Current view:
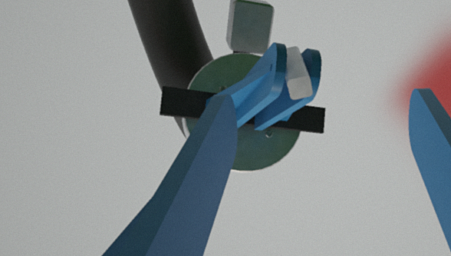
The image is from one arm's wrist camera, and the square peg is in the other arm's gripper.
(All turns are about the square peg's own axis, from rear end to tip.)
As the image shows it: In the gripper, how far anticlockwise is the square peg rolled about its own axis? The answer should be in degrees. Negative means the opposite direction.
24
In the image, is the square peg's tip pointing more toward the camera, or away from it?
toward
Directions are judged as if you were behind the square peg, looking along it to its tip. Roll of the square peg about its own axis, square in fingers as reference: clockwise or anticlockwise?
clockwise
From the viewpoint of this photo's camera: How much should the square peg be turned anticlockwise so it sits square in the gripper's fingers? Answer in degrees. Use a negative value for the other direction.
-24
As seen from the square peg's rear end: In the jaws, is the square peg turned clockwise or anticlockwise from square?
clockwise
